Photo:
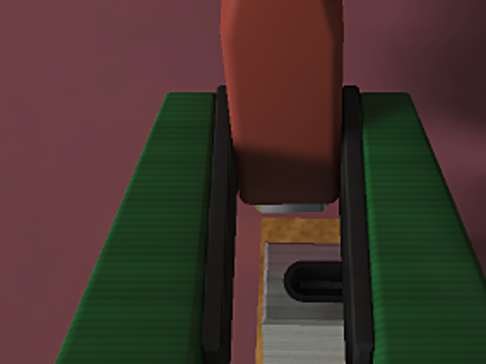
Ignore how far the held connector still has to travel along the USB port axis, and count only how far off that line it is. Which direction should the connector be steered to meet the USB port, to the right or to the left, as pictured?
It should be steered to the right.
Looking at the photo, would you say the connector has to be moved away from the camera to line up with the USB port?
No
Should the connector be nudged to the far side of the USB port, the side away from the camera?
No
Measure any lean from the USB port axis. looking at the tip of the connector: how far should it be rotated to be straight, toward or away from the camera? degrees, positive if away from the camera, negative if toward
-2.1°
